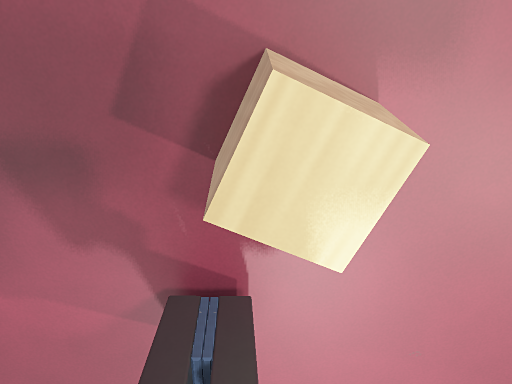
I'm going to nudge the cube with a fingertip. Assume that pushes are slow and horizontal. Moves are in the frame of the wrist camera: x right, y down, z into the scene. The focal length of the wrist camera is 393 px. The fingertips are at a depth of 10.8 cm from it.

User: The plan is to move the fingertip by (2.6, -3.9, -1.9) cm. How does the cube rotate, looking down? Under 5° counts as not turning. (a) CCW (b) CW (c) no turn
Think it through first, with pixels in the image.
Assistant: The push goes from (211, 321) to (318, 175).
In the image, it goes mostly up.
The center of mass is at (301, 154). Projected to the push's height, it's at (297, 140).
The push's line passes right of the center of mass.
Pushing up, right of the center of mass, turns it counterclockwise.
Answer: a
